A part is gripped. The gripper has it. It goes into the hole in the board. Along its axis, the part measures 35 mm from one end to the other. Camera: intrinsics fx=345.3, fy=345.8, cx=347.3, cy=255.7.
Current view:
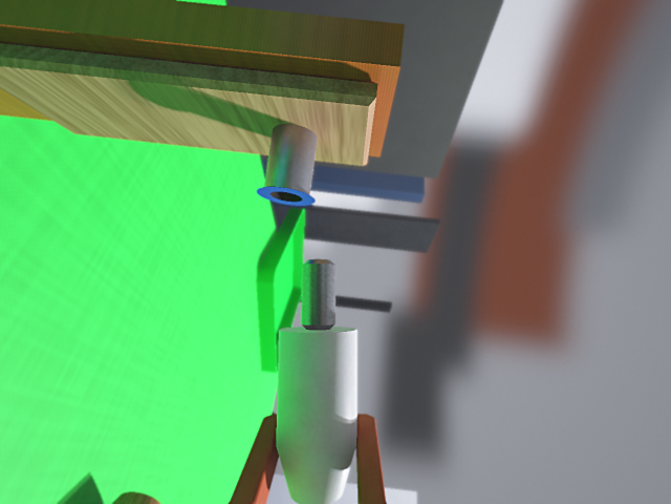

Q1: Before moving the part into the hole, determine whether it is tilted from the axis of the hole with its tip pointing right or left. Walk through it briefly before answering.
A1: Tip at (318, 260)
30 mm back along its center line: (316, 456)
If it were straight, that would be at (294, 455)
The difference has a component of 22.5 px right
At about 6.57 px/mm, that's 22.5 / 6.57 = 3.4 mm
Its tail end leans asin(3.4 / 30) = 7° that way, so its tip points left
Final answer: Left
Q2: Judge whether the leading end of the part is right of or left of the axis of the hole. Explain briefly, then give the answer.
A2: Tip at (318, 260), hole at (286, 196)
Gap along the axis ≈ 11.6 mm
Pushed straight in, it lands at (327, 191)
Its miss has a component of 40.2 px right
Scale that way ≈ 5.75 px/mm
Offset = 40.2 / 5.75 = 7.0 mm
Final answer: Right
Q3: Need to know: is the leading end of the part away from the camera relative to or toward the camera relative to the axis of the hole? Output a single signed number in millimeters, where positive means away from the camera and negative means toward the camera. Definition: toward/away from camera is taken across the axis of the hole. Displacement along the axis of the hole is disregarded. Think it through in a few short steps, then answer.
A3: Tip at (318, 260), hole at (286, 196)
Gap along the axis ≈ 11.6 mm
Pushed straight in, it lands at (327, 191)
Its miss has a component of 11.3 px toward the camera
Scale that way ≈ 1.65 px/mm
Offset = 11.3 / 1.65 = 6.8 mm
Final answer: -6.8
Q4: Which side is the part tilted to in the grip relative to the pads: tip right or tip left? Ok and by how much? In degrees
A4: 0°
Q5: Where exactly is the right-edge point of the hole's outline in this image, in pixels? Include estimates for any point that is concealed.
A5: (302, 199)
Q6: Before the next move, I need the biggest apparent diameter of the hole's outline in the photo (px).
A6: 33 px
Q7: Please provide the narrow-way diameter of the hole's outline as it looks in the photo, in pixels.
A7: 9 px
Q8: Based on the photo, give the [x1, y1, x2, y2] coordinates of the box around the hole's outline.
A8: [269, 191, 302, 201]
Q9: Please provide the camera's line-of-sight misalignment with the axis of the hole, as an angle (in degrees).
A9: 74°
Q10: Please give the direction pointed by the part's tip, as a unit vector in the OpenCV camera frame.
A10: [0.00, -0.99, 0.12]
